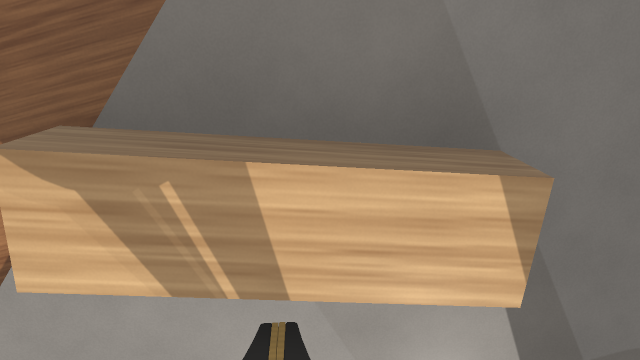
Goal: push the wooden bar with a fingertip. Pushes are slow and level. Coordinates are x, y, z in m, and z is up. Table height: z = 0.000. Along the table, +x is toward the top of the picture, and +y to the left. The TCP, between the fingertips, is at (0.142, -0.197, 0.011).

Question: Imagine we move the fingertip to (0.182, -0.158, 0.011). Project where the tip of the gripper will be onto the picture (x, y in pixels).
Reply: (154, 230)

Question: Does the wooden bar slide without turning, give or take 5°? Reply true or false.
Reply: false
